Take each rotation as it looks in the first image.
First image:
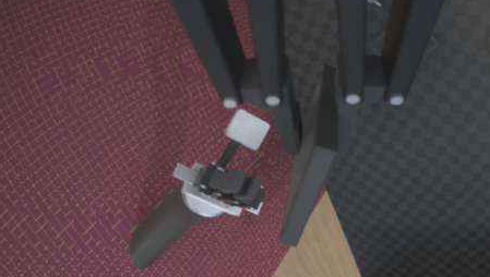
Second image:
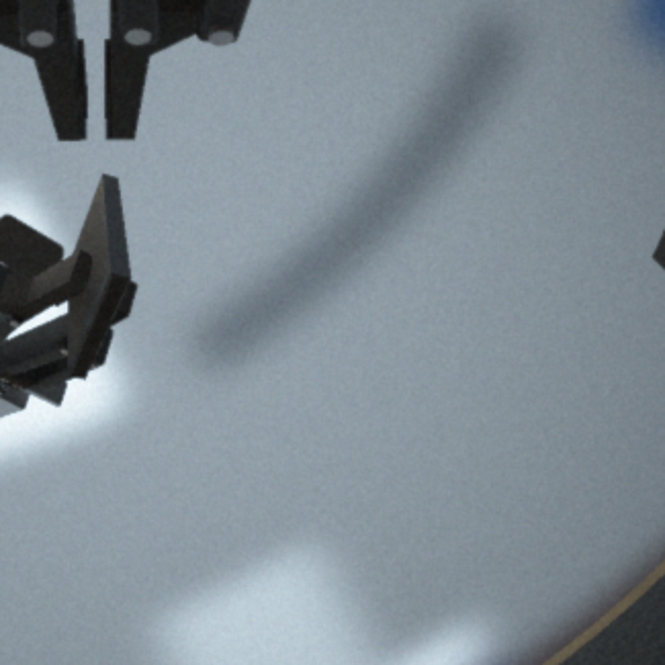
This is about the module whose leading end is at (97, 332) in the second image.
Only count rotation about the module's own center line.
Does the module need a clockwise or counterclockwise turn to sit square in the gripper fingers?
counterclockwise
